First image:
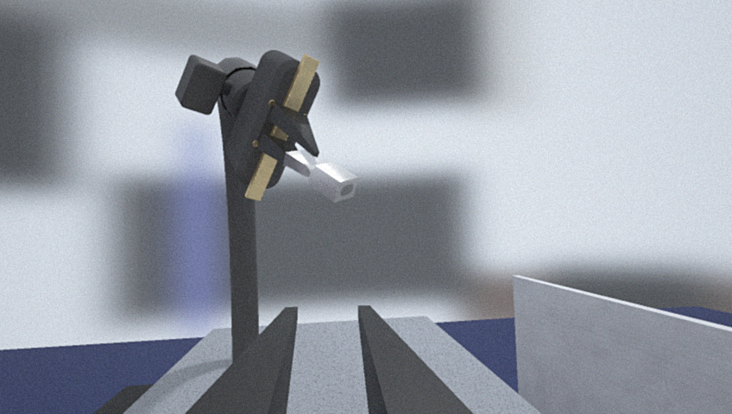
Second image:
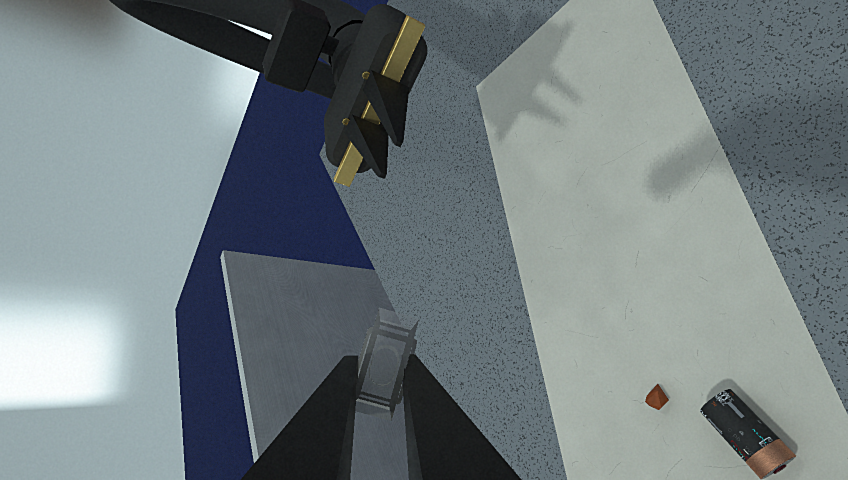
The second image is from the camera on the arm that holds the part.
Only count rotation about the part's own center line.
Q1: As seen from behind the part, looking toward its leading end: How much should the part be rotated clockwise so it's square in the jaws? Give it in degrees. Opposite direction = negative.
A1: -16.3
